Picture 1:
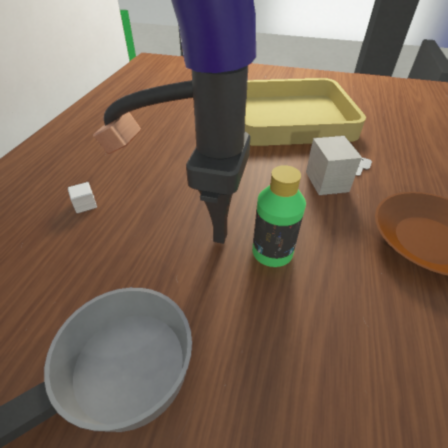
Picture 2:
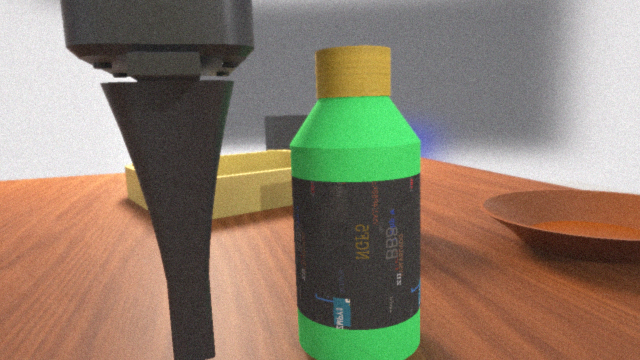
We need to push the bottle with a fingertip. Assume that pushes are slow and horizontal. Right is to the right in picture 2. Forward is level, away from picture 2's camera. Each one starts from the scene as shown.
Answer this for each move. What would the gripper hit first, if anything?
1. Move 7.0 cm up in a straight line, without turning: Nothing
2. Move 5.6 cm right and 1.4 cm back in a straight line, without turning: The bottle
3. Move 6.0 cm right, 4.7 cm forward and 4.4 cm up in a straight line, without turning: The bottle
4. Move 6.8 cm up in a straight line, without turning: Nothing
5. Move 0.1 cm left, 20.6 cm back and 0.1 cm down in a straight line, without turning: The pan
